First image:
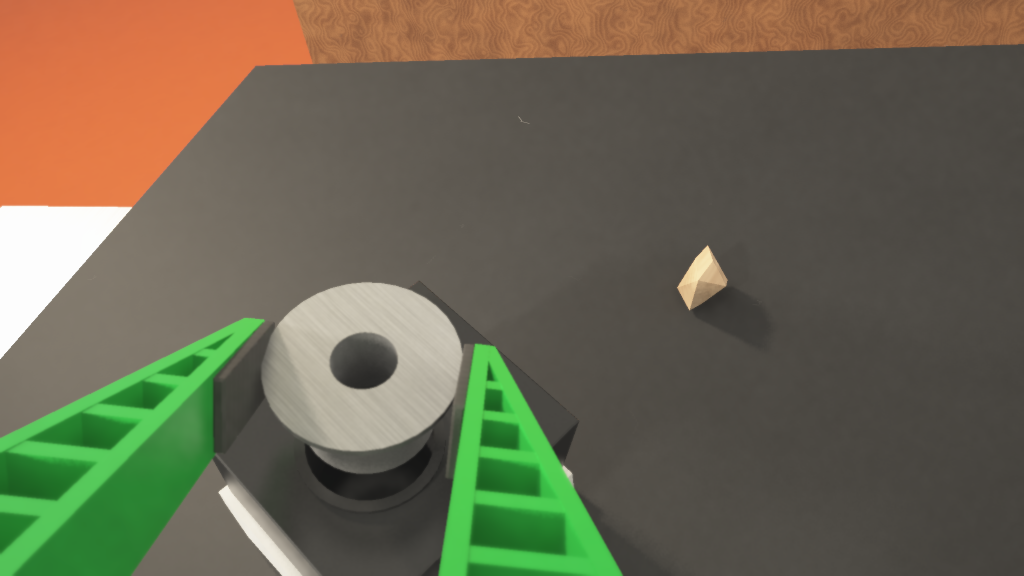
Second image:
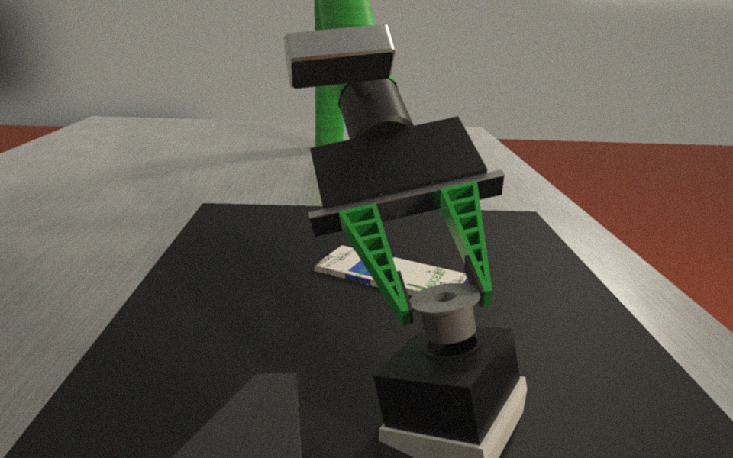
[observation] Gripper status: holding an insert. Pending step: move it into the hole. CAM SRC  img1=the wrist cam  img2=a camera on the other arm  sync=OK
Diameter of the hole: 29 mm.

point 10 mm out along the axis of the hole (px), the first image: (367,418)
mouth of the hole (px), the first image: (370,438)
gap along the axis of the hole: 8.8 mm
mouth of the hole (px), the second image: (451,344)
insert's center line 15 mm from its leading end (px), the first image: (365,376)
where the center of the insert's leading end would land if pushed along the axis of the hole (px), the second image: (452,345)
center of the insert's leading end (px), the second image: (450,331)
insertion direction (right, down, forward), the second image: [0.20, 0.96, 0.22]

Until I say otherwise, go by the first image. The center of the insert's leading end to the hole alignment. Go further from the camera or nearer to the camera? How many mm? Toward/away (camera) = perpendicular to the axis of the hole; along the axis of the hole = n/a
nearer, 2.0 mm

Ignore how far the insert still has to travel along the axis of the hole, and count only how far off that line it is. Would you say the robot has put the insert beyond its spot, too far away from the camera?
Yes
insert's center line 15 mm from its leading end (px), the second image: (445,306)

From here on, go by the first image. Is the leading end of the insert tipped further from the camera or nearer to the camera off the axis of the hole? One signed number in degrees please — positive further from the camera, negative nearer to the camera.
-2
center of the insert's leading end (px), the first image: (369,411)
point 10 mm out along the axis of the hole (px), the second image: (448,327)
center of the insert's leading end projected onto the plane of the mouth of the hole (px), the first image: (372,429)
